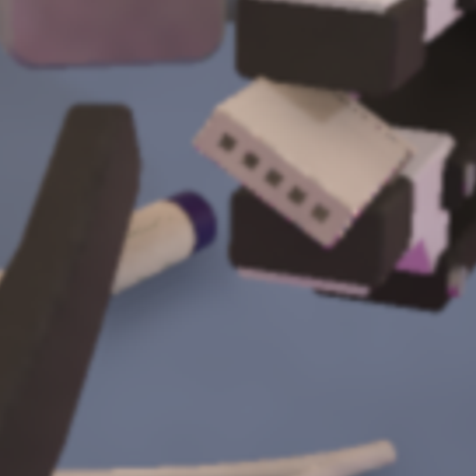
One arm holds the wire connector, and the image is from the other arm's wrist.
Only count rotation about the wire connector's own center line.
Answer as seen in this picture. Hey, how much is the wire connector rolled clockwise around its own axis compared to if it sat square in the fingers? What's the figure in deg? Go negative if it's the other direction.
32
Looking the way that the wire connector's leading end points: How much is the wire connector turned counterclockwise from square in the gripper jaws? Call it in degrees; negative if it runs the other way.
32
